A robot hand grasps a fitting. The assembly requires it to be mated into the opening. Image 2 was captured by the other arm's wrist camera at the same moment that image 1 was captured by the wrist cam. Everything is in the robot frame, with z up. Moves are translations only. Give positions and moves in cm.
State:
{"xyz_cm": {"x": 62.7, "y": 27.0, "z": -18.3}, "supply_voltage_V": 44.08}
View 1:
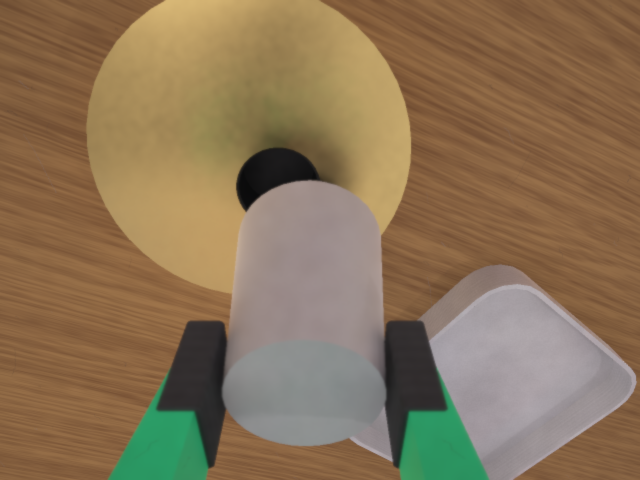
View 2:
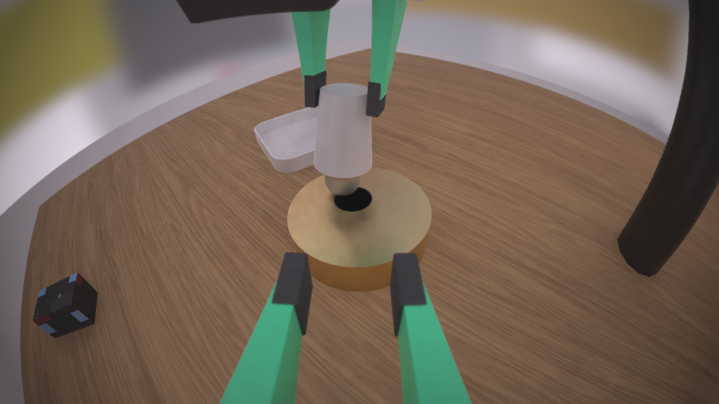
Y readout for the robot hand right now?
27.0
